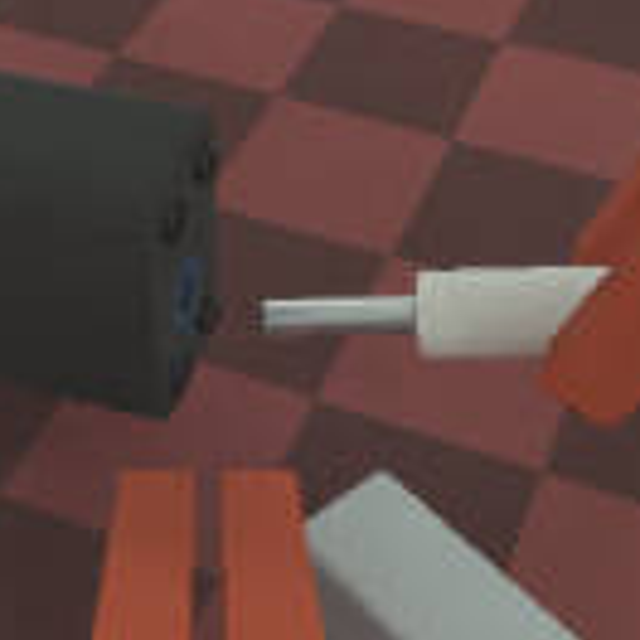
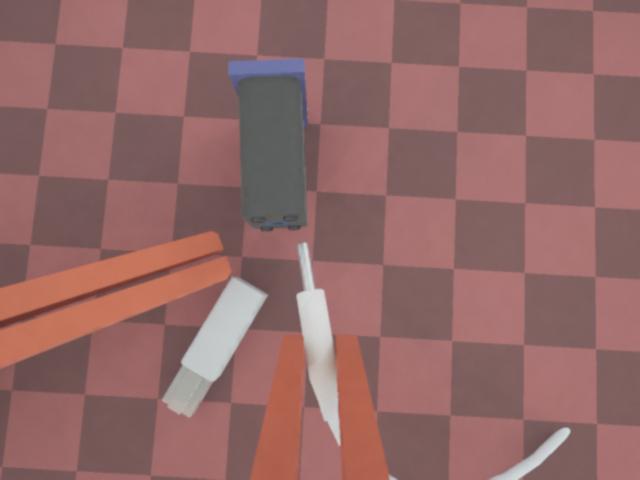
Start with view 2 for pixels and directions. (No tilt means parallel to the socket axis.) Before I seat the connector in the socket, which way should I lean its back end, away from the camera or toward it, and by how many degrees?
Away from the camera, by 12 degrees.
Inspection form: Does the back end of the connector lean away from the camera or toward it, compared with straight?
The back end leans 12° toward the camera.
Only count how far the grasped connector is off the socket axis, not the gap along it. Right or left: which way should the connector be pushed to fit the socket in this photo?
It should be pushed to the left.
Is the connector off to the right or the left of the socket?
It's off to the right.
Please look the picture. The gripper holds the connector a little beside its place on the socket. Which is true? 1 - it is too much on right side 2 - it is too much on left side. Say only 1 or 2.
1
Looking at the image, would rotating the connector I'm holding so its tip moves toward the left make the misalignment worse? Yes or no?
Yes
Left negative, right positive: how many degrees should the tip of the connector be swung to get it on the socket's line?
6°
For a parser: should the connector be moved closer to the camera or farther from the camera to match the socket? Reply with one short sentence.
It should be moved closer to the camera.
